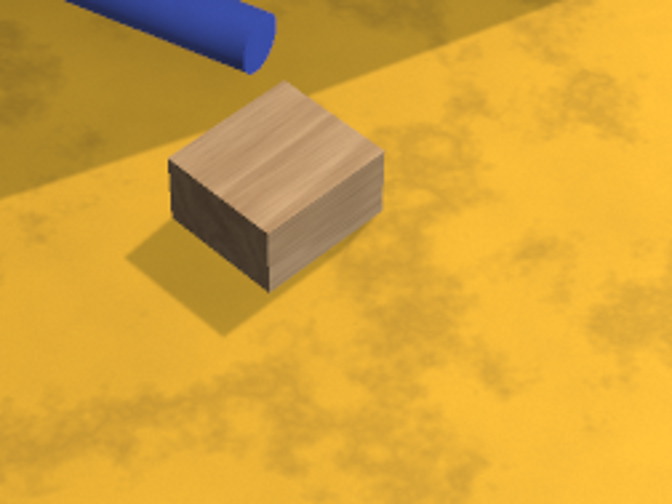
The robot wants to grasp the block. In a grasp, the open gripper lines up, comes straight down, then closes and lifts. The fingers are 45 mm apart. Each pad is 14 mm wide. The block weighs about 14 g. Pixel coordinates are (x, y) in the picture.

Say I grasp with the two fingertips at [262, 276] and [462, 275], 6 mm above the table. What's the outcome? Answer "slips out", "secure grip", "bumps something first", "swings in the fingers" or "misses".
bumps something first
